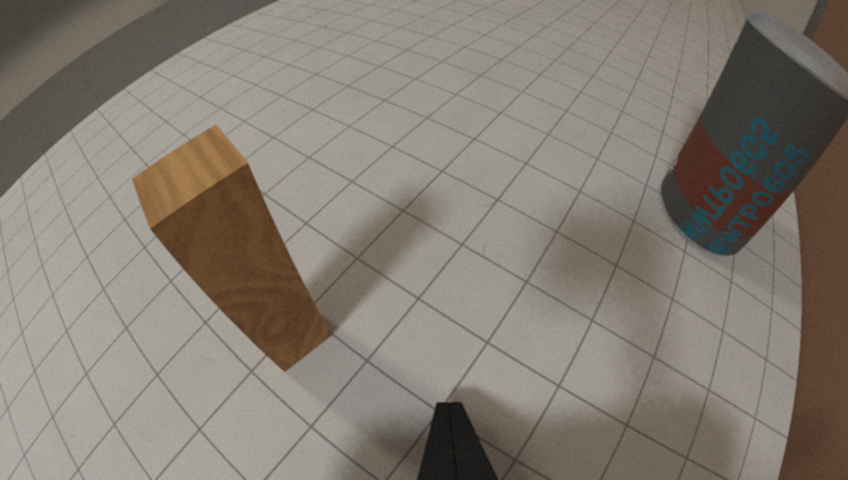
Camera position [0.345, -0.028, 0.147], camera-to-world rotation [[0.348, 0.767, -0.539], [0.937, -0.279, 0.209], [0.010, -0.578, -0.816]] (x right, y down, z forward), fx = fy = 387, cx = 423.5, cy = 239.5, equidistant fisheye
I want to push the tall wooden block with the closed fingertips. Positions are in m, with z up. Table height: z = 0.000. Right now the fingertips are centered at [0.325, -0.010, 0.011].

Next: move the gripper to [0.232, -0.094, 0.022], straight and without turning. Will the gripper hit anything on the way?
Yes

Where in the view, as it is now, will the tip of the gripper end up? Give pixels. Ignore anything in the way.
[191, 250]
